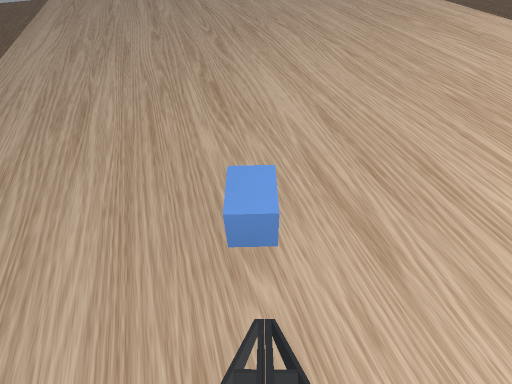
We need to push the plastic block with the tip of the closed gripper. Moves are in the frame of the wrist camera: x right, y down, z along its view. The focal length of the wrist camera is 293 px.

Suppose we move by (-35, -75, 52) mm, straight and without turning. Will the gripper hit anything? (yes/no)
yes

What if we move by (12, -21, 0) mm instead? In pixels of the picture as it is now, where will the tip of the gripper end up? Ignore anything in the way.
(295, 273)
